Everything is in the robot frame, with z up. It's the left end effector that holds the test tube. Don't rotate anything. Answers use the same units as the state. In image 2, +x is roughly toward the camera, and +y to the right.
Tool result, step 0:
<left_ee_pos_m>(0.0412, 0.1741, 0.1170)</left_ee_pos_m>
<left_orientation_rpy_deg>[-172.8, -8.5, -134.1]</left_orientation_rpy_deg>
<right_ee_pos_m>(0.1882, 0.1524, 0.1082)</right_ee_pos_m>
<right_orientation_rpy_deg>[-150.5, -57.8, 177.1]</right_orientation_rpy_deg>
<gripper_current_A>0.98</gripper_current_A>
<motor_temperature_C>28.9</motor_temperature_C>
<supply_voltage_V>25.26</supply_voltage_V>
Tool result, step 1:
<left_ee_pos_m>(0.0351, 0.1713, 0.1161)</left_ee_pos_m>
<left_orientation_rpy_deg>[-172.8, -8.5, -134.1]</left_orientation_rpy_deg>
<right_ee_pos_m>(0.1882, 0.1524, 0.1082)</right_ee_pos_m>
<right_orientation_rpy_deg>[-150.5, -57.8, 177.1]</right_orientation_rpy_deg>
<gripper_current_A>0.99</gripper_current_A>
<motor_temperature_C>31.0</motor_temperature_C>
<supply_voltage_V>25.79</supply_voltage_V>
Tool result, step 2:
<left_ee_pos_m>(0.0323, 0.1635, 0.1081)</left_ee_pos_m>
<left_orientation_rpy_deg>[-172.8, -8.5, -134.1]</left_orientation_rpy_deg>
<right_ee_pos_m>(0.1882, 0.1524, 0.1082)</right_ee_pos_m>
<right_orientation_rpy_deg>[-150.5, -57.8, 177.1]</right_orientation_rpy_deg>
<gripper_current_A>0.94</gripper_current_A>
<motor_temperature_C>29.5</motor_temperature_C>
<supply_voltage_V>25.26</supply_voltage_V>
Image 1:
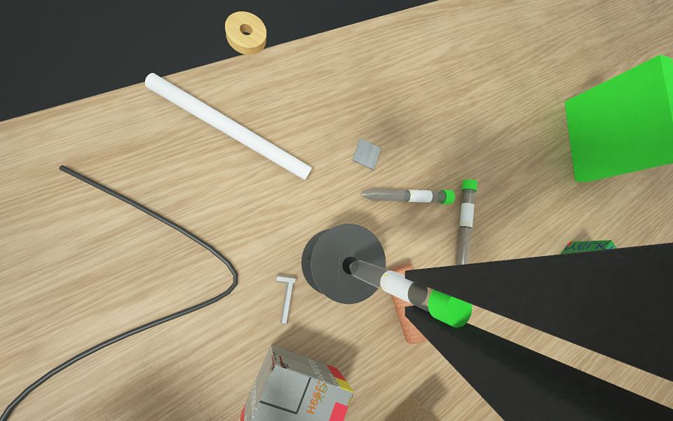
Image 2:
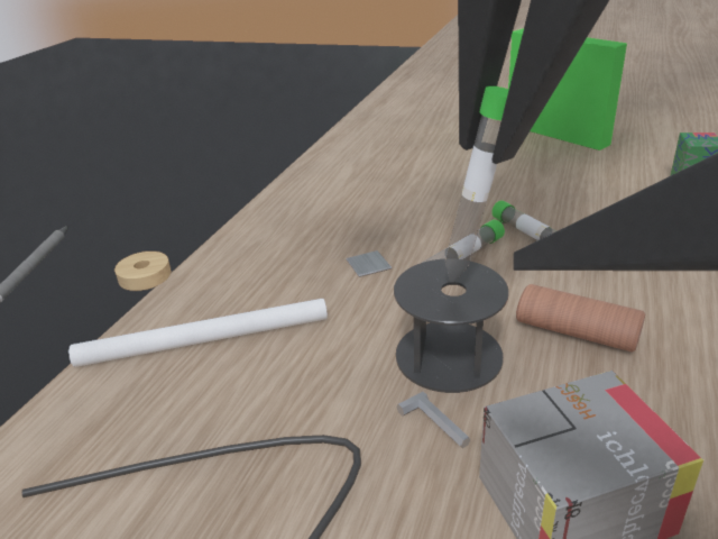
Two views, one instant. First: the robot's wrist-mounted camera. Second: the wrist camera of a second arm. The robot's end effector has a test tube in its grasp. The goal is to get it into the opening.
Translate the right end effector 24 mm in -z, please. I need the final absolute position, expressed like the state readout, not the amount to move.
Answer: (0.1882, 0.1524, 0.0842)
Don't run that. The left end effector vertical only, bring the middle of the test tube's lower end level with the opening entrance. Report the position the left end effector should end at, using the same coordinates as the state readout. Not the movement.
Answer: (0.0323, 0.1635, 0.1029)
